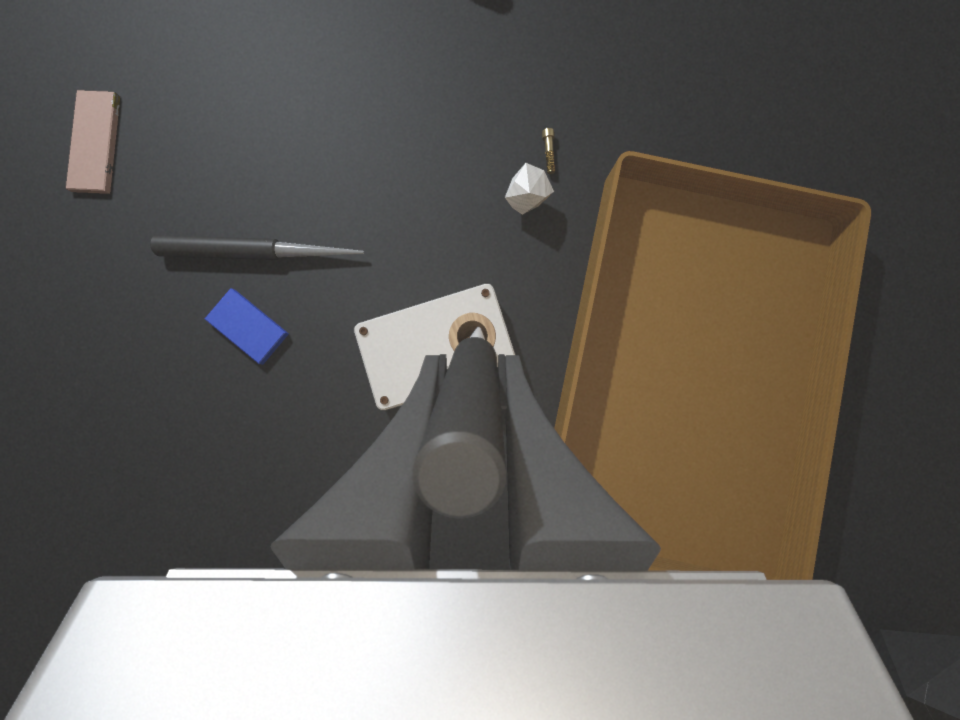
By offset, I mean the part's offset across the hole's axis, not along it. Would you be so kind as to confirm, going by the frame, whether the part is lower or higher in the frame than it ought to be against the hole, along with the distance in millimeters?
Higher, 1.1 mm
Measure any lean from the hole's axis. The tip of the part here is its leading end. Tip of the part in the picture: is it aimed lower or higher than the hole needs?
higher
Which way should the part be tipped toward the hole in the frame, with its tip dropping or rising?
dropping
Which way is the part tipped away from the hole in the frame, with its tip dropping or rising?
rising
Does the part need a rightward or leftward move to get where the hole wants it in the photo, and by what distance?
Leftward, 2.8 mm
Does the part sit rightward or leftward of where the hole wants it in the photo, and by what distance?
Rightward, 2.8 mm
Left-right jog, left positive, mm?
2.8 mm
